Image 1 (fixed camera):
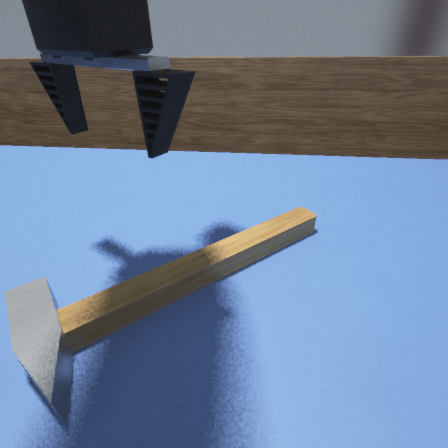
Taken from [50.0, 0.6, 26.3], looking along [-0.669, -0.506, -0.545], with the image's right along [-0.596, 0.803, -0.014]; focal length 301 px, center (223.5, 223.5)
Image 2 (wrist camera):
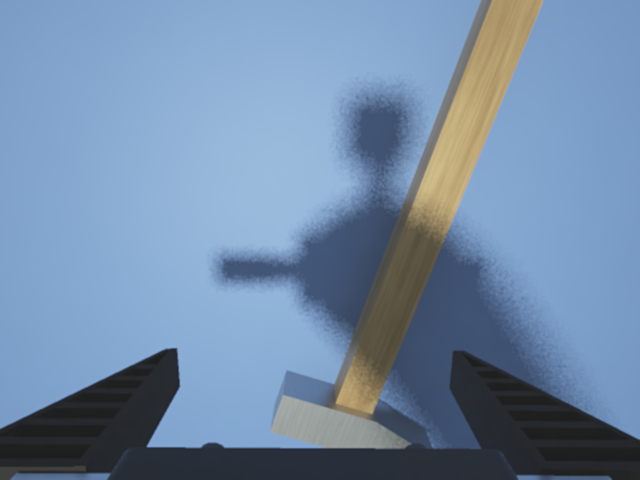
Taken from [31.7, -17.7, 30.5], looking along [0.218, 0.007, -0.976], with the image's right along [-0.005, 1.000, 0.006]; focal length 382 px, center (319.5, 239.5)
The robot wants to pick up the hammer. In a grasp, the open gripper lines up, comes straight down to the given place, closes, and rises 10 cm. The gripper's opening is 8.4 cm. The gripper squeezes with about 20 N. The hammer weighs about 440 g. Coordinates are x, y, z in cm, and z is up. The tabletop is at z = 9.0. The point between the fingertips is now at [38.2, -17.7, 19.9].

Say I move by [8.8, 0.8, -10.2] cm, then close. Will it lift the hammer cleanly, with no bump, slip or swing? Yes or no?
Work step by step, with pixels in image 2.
Open fingertips: [261, 405] and [397, 406]
Their height above the table: 0.7 cm
Way in: clear.
The fingers overlap it by 1.8 cm from their tips.
Width at the pads: 7.2 cm
Once gripped, the pads press on it about 10° from head-on.
Weight: about 440 g
Center of mass: [351, 393], 1.5 cm horizontally from the middle of where it's gripped
The pads can hold that.
Answer: Yes

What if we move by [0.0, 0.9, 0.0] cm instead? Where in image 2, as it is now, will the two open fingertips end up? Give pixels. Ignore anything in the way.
[207, 367] and [478, 369]

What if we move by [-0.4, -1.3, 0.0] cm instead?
[135, 355] and [410, 357]

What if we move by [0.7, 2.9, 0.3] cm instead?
[273, 394] and [547, 396]
